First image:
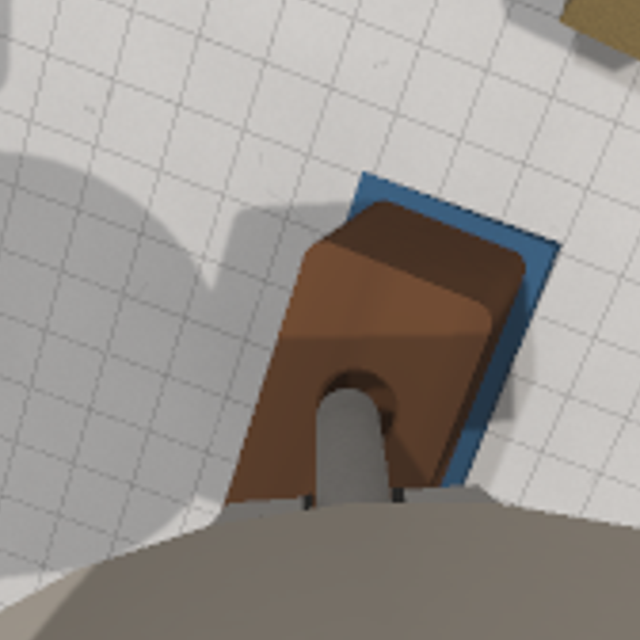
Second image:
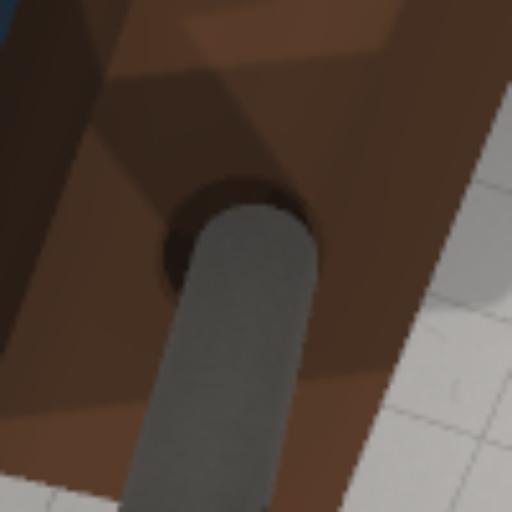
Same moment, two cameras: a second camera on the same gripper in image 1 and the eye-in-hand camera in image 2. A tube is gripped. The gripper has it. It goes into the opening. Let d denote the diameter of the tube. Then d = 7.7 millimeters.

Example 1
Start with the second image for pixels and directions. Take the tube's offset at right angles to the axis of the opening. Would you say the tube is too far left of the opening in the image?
No
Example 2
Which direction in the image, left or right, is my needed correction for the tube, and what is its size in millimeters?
Left, 1 mm
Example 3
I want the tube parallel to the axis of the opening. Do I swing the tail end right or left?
right
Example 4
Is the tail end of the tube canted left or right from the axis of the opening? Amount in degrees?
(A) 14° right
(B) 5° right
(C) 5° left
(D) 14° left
D
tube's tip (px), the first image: (347, 419)
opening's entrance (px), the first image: (356, 409)
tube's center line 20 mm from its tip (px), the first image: (351, 467)
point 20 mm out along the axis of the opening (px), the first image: (317, 458)
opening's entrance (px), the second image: (240, 255)
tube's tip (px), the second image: (256, 261)
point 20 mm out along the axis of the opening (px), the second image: (292, 388)
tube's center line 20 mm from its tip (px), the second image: (220, 403)
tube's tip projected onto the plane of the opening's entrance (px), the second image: (250, 246)
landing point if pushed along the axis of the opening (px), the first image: (352, 413)
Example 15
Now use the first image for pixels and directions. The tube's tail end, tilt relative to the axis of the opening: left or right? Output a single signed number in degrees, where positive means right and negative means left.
14
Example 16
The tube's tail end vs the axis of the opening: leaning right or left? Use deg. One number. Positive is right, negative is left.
14
